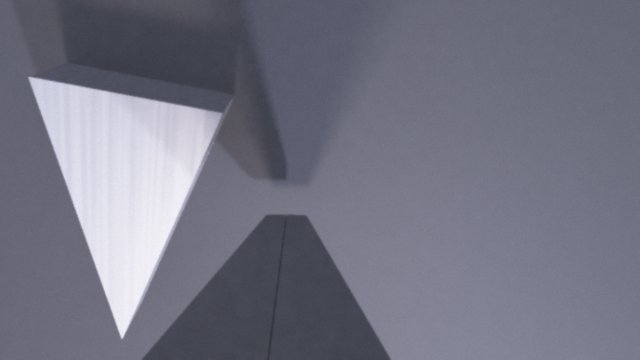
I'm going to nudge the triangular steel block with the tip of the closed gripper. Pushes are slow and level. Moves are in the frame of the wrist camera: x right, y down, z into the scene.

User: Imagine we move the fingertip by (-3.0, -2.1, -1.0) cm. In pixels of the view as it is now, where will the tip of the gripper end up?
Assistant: (156, 134)

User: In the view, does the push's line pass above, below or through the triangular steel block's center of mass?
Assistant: Above it

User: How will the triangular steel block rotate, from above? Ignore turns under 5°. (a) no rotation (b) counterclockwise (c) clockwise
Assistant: b
